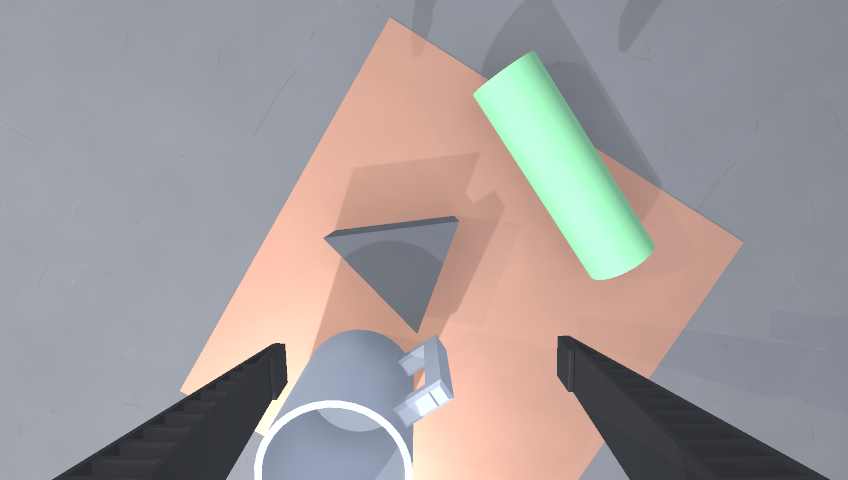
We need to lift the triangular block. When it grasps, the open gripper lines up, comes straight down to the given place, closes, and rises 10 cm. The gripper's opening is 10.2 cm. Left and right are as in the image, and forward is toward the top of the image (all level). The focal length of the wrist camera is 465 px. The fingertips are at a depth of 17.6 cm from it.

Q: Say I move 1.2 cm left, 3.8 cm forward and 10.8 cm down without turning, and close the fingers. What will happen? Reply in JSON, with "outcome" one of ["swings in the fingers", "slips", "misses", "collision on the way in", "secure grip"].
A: {"outcome": "secure grip"}

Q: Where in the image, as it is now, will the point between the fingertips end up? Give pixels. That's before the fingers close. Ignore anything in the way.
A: [400, 227]

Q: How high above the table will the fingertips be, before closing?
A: 2.2 cm

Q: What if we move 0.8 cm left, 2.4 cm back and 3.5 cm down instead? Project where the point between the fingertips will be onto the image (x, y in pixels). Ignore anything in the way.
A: [404, 378]

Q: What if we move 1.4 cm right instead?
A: [459, 359]

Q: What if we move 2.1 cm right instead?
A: [477, 359]

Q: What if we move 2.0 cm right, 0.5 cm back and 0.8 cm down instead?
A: [472, 362]

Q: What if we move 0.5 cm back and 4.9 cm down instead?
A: [421, 329]

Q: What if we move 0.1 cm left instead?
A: [418, 359]

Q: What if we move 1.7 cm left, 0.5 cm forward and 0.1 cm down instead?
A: [376, 346]
